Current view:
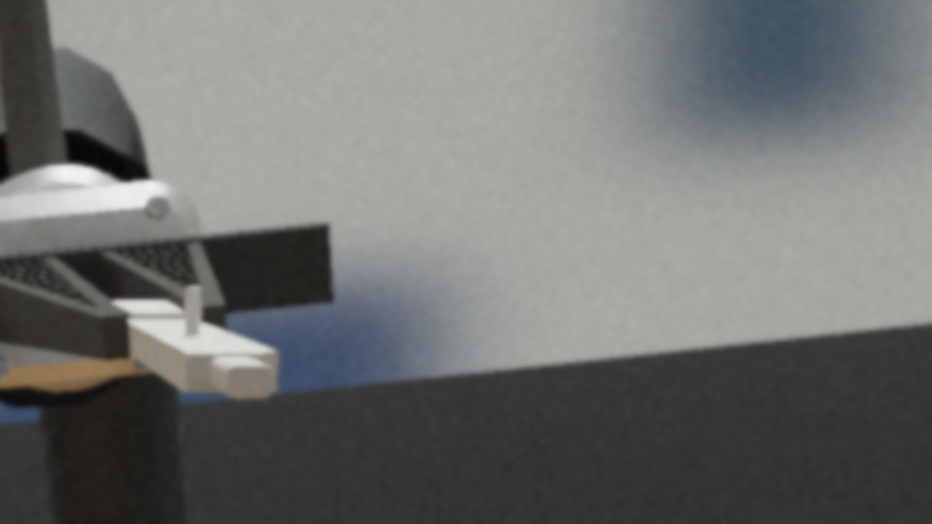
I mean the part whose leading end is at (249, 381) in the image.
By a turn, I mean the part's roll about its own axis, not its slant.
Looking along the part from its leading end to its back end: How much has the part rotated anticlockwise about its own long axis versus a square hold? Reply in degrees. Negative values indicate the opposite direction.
-6
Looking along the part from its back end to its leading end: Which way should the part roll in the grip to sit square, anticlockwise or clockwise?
Clockwise
